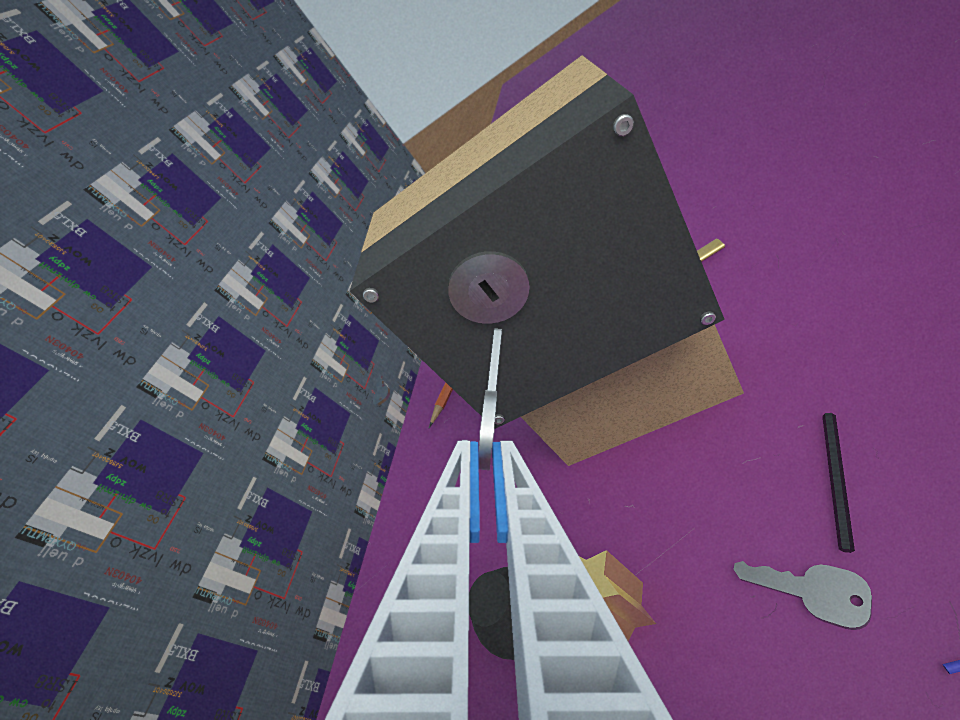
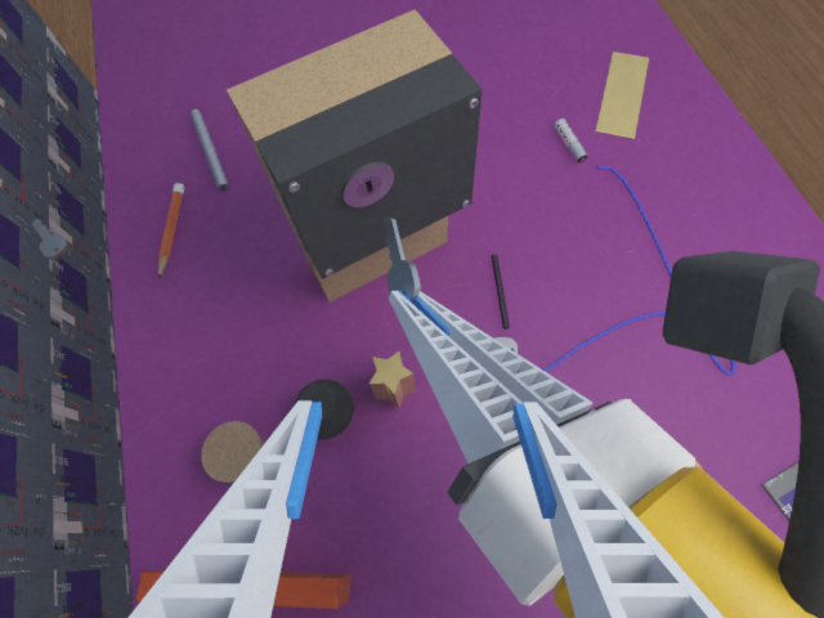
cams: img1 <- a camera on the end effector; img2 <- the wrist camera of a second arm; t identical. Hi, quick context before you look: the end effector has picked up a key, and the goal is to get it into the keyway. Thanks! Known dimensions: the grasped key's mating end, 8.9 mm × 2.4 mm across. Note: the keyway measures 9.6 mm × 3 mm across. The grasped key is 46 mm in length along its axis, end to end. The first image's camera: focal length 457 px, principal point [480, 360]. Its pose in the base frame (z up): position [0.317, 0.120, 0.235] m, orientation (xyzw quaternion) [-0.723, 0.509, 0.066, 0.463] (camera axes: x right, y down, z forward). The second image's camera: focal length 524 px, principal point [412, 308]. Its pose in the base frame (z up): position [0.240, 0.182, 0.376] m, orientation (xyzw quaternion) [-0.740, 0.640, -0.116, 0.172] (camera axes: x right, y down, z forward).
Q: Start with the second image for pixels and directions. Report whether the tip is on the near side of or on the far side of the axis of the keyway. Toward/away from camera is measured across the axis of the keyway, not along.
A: far side
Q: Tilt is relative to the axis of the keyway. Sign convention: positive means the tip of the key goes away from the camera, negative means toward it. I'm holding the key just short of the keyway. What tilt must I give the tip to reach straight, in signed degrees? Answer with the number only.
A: 4.6
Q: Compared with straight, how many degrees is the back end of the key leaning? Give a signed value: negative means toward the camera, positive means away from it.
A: +4.6°
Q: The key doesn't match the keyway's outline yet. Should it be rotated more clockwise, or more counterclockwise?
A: It should be rotated more counterclockwise.
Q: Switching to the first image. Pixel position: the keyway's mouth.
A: [488, 291]
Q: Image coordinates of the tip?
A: [498, 331]
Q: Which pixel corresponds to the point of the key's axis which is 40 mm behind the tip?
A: [486, 443]
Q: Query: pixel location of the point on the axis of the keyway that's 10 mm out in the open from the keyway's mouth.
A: [490, 306]
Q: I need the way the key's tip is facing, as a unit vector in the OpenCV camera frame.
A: [0.11, -0.84, 0.54]
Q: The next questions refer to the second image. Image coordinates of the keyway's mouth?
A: [369, 186]
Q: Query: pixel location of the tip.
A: [387, 218]
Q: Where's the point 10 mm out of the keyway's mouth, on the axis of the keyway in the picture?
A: [378, 200]
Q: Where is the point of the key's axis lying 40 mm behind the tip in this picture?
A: [405, 291]
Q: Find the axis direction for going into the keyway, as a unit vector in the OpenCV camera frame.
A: [-0.49, -0.79, 0.37]
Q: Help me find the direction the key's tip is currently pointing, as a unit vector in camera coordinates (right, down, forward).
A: [-0.23, -0.94, 0.27]
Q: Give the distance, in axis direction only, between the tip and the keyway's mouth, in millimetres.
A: 19.6 mm
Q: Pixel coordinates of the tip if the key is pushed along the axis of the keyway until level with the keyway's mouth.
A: [369, 191]
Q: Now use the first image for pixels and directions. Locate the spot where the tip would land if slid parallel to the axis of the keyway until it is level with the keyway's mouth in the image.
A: [494, 298]
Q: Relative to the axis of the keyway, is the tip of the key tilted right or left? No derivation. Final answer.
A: right
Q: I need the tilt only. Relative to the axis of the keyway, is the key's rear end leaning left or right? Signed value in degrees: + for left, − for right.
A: 10.2
